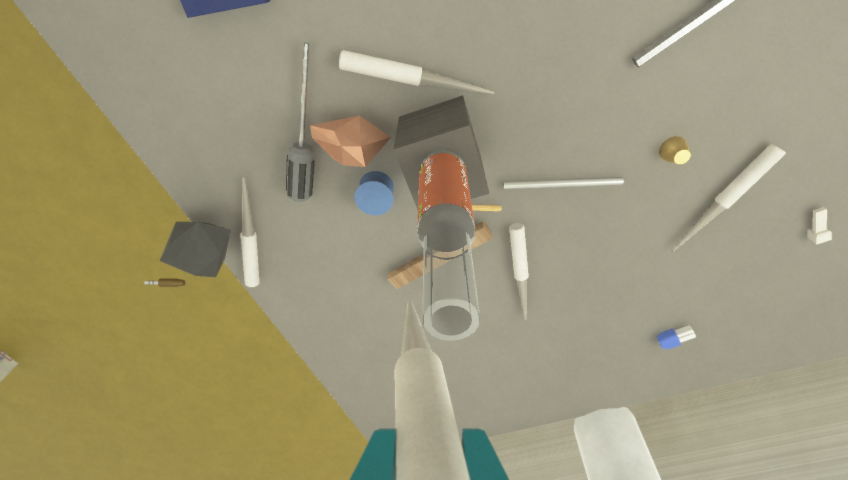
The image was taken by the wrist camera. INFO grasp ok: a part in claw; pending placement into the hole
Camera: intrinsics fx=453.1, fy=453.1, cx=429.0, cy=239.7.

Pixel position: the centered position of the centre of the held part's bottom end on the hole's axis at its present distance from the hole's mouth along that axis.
(451, 325)
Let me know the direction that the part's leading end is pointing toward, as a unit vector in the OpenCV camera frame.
[-0.08, -0.19, 0.98]
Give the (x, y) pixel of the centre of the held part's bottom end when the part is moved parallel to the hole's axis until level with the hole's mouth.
(410, 298)
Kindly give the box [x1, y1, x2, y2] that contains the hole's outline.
[430, 305, 471, 335]
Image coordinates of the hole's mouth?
(451, 320)
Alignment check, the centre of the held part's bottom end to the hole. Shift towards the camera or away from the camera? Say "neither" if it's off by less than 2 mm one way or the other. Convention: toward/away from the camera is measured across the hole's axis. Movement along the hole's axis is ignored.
Away
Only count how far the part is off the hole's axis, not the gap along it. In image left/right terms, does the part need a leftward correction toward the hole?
No
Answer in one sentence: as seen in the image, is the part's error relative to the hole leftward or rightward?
Its error is leftward.
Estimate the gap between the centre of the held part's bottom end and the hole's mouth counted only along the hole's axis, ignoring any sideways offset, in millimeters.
2.5
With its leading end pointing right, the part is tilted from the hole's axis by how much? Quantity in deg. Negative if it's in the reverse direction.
-5
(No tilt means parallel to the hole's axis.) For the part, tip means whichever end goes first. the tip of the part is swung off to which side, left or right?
left
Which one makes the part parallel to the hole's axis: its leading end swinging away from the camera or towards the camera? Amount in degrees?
23° towards
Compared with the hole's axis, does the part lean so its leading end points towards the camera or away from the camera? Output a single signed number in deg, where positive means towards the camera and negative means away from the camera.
-23
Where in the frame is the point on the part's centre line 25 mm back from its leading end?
(413, 328)
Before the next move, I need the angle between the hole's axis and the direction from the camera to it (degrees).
44
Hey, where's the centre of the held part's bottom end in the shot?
(410, 302)
